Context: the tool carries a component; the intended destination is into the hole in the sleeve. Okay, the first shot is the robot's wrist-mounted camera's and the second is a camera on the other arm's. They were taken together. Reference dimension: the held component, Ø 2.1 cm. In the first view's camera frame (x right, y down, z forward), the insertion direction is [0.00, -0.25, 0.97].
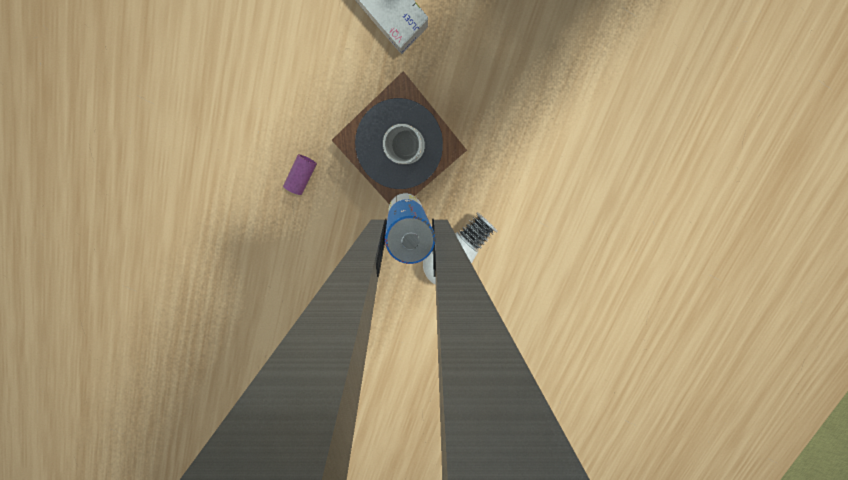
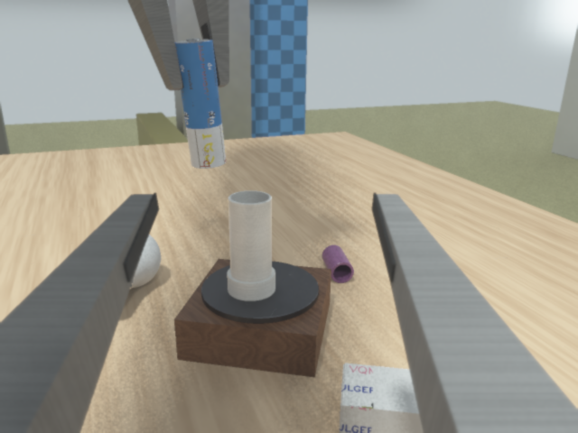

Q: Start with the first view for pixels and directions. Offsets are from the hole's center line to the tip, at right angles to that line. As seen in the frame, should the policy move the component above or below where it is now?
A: Above
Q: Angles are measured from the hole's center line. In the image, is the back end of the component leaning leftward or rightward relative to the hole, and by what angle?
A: Rightward, 5.0°
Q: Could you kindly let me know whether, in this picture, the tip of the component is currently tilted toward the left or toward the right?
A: The tip is tilted toward the left.
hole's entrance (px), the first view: (402, 144)
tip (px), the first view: (405, 210)
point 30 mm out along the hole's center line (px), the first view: (398, 143)
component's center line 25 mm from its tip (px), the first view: (406, 218)
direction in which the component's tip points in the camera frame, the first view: [-0.09, -0.25, 0.96]
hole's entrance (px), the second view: (250, 197)
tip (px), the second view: (208, 163)
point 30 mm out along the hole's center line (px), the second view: (249, 143)
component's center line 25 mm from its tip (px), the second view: (203, 122)
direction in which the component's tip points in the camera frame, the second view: [0.06, 0.91, 0.40]
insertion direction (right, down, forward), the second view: [-0.01, 0.94, 0.35]
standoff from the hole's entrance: 11.1 mm
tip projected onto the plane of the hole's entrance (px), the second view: (209, 181)
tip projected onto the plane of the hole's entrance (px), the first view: (406, 207)
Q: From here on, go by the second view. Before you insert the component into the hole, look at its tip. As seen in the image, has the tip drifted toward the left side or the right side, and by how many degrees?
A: The right side, 4.3 degrees
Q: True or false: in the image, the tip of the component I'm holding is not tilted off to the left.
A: True
